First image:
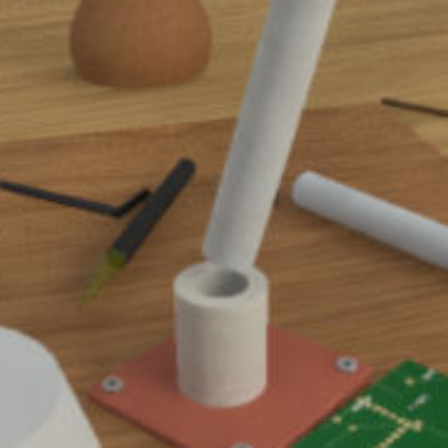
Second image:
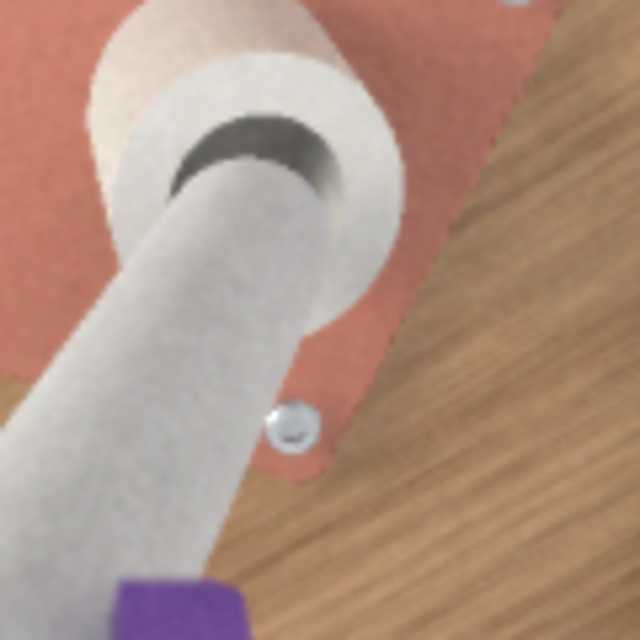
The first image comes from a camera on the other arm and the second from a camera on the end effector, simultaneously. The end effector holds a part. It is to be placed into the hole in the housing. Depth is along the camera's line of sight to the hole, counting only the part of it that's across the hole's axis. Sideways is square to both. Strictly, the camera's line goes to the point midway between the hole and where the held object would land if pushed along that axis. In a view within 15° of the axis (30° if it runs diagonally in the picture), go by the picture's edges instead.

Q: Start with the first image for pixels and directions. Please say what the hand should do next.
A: Swing the part's back end 14 deg left and 7 deg farther from the camera, pivoting on its tip. Move the part 1.8 mm left. Then slide it straight in.
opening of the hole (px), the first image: [220, 283]
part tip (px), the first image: [228, 253]
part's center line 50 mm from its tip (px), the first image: [285, 61]
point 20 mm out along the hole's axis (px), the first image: [219, 207]
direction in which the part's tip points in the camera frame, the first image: [-0.22, 0.87, 0.44]
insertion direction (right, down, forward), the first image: [0.03, 0.94, 0.33]
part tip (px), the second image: [246, 247]
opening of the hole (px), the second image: [256, 206]
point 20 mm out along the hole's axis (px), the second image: [294, 293]
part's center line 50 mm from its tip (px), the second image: [99, 503]
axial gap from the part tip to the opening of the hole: 7.8 mm
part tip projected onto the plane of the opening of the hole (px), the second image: [233, 215]
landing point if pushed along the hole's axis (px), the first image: [228, 282]
